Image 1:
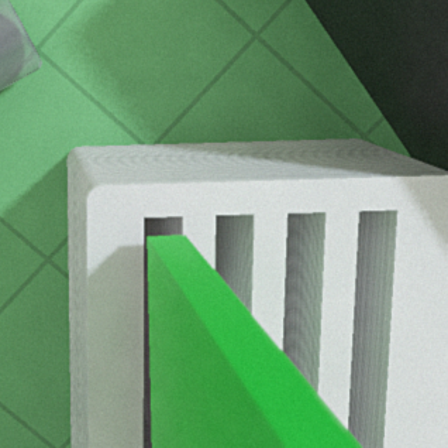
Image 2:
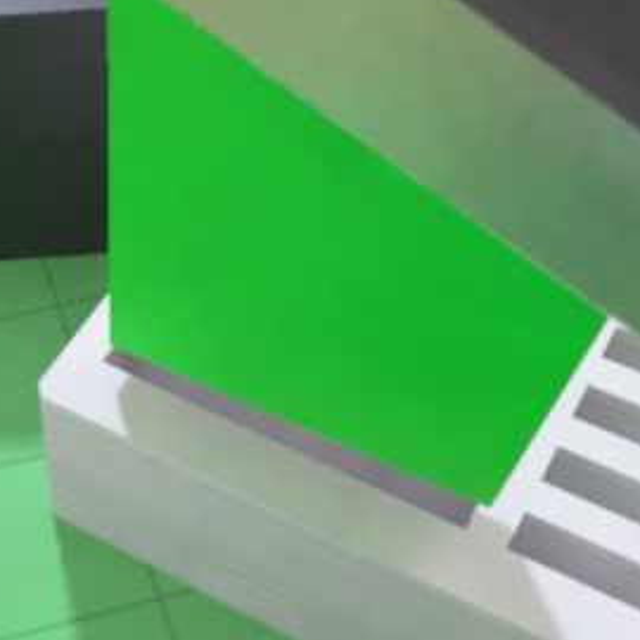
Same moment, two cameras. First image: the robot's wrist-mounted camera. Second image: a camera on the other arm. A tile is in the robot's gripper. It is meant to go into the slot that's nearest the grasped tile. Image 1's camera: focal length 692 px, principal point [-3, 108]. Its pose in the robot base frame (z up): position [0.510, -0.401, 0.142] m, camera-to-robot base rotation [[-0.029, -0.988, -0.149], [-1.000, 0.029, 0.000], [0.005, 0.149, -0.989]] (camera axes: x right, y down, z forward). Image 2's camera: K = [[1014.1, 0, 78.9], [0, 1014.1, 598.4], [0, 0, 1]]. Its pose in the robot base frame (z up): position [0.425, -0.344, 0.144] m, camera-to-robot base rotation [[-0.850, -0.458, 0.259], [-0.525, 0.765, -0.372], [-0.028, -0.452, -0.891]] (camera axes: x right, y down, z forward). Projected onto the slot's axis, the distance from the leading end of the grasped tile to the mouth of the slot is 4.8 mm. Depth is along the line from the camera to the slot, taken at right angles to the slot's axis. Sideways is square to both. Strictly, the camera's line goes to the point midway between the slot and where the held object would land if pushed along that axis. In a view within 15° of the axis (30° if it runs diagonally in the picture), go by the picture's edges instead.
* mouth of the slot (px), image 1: [162, 369]
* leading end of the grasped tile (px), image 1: [168, 392]
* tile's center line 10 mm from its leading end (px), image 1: [185, 428]
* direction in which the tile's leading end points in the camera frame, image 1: [0.00, -0.15, 0.99]
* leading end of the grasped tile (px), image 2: [299, 406]
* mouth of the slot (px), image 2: [284, 424]
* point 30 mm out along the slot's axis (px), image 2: [326, 257]
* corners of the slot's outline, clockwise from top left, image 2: [124, 330], [484, 493], [465, 530], [101, 361]
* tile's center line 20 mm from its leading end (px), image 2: [329, 296]
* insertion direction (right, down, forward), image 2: [0.03, 0.45, 0.89]
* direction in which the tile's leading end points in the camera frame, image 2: [0.03, 0.45, 0.89]
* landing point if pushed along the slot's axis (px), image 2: [293, 428]
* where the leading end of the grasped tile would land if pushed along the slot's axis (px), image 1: [161, 376]
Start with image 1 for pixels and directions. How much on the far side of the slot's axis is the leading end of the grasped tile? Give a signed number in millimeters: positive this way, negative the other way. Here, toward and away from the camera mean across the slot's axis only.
1.2
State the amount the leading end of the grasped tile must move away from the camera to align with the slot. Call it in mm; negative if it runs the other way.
-1.2
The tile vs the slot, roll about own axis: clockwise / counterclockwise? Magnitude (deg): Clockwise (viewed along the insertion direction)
counterclockwise, 1°
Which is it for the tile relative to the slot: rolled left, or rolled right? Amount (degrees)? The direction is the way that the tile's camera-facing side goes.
left, 1°
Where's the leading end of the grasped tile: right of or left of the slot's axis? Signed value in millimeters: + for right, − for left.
-0.6
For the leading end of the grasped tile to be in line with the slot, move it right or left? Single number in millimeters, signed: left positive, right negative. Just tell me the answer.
-0.6
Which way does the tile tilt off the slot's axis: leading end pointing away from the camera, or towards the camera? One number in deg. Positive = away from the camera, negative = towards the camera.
0
